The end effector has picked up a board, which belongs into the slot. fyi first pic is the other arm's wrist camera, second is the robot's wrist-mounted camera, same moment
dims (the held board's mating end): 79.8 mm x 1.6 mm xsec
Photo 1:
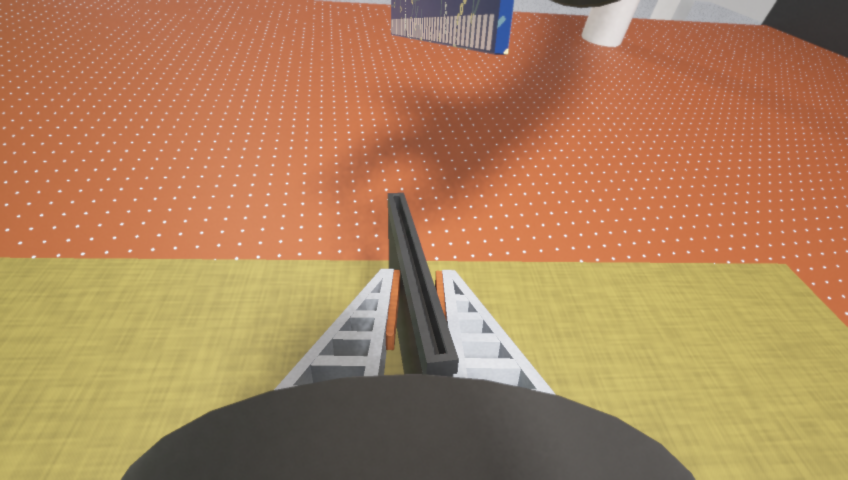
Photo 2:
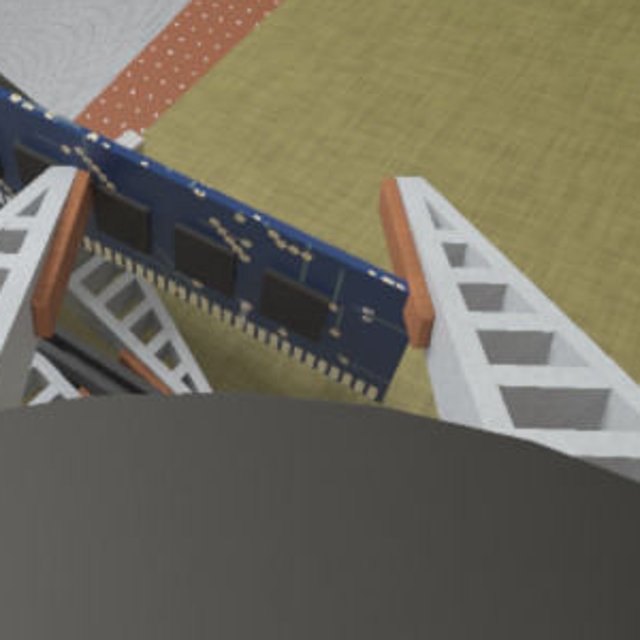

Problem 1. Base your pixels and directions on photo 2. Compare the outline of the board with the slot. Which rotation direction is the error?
Counterclockwise
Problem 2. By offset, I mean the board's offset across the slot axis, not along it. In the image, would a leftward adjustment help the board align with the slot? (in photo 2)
No
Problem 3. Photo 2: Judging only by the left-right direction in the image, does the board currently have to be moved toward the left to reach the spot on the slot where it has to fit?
No
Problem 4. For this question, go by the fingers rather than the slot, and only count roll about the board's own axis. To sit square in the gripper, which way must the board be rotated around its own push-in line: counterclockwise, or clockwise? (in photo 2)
It must be rotated counterclockwise, by 27 degrees.
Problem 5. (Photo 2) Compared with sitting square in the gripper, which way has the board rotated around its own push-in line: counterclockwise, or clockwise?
It has rotated clockwise, by 27 degrees.
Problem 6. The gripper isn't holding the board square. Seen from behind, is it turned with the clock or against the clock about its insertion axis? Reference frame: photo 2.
It's turned with the clock.
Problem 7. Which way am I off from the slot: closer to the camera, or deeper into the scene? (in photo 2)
Deeper into the scene.
